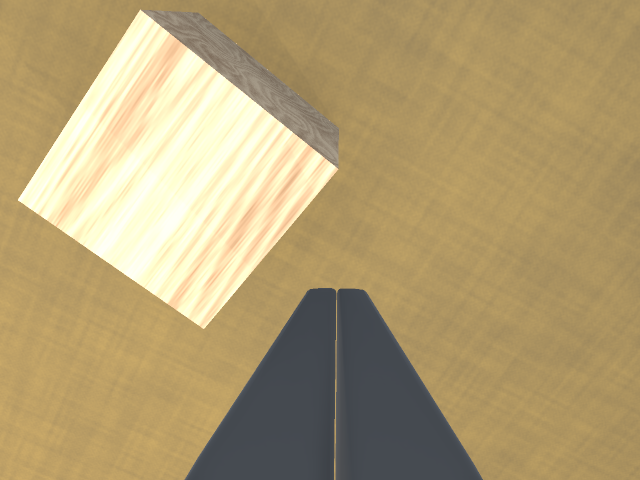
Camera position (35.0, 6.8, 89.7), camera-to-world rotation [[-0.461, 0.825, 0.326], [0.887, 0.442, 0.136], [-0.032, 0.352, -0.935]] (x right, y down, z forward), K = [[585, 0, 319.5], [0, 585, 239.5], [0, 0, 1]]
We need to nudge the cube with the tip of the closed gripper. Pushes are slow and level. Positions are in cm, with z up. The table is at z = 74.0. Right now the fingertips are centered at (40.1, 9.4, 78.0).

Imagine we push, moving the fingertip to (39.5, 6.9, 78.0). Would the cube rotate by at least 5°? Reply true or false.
false

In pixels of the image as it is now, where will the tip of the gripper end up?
(246, 225)

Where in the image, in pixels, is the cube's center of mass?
(200, 159)

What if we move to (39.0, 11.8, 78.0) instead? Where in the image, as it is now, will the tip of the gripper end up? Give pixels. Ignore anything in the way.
(456, 304)

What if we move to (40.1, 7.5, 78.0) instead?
(256, 258)
